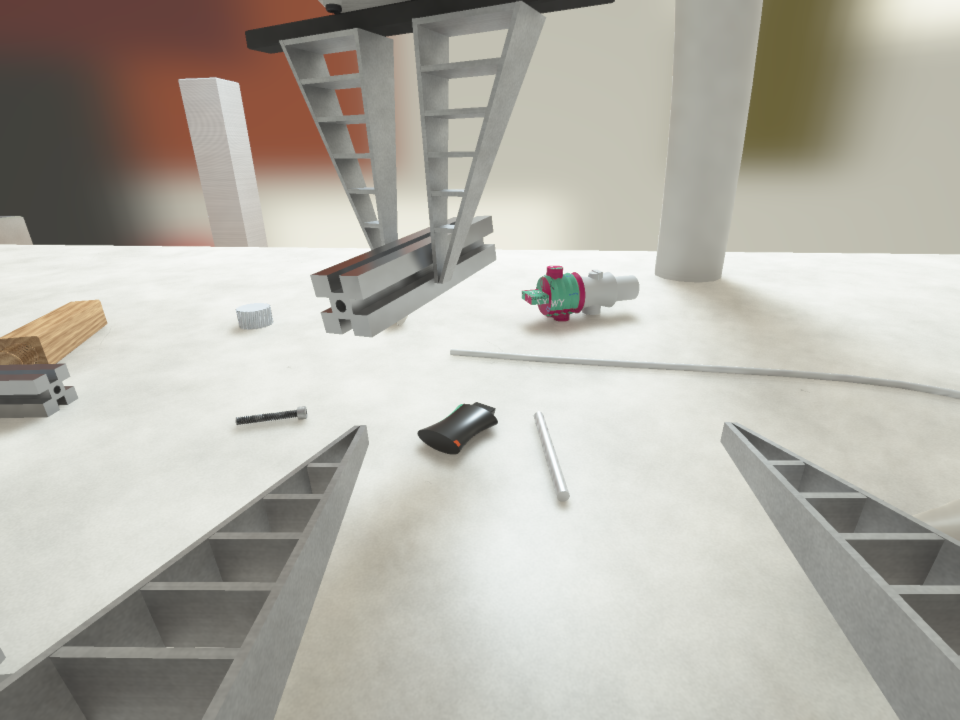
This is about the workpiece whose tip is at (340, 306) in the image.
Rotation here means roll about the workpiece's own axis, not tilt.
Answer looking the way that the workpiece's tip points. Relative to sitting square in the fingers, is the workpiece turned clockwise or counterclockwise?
clockwise

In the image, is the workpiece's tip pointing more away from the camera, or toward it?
toward
